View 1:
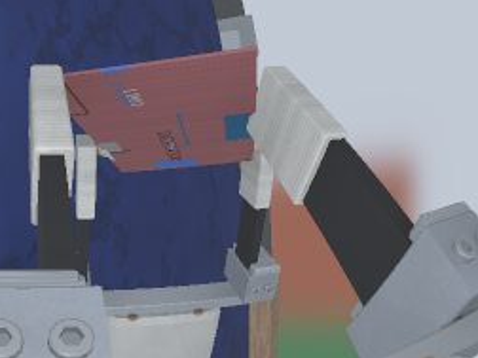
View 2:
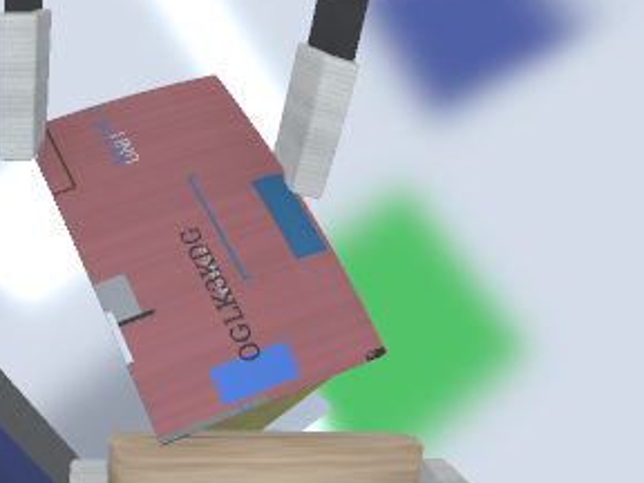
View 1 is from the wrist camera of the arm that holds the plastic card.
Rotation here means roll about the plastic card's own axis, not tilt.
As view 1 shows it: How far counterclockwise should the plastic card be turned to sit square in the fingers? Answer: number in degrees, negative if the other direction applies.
6
